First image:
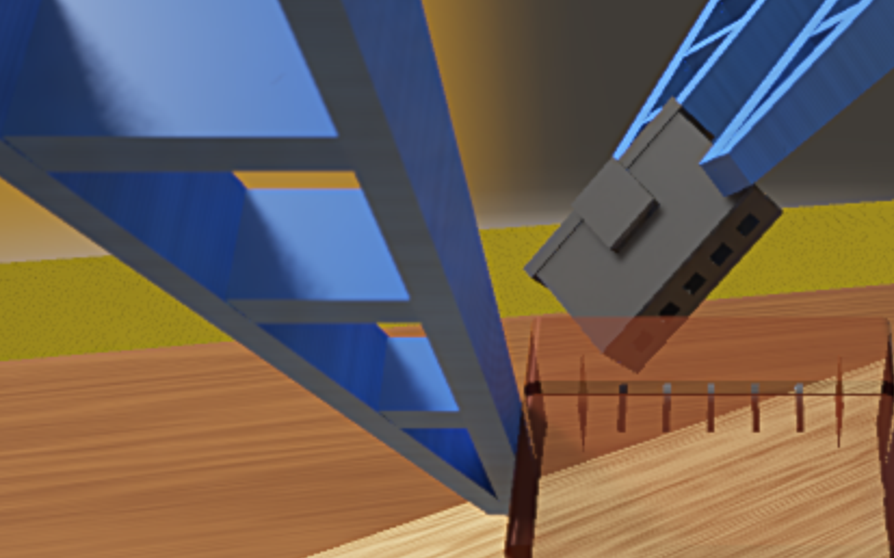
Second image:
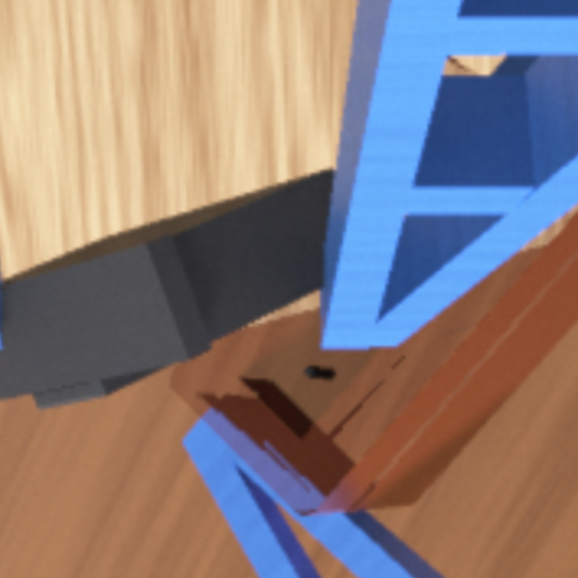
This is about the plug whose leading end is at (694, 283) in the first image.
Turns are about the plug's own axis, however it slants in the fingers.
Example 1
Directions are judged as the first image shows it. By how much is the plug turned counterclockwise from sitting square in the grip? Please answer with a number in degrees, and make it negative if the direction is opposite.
-29
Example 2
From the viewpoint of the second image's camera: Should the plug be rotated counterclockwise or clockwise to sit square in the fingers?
clockwise
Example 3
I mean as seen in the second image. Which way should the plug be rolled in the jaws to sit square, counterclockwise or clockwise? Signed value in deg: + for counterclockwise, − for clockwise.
-29
